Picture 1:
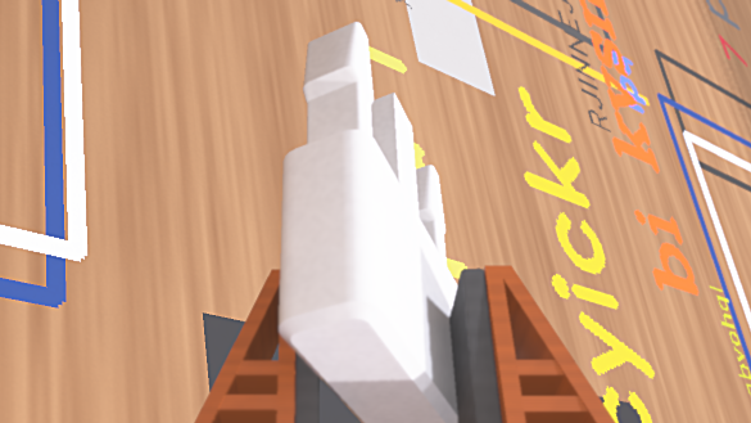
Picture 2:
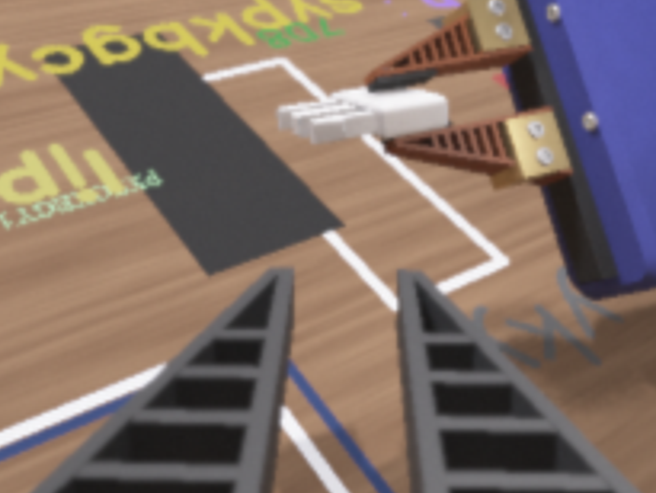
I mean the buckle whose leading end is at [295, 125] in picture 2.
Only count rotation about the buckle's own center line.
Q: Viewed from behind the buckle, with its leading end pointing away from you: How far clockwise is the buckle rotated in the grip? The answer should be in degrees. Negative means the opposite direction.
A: -25

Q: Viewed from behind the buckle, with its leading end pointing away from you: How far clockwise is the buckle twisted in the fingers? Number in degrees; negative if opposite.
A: -25
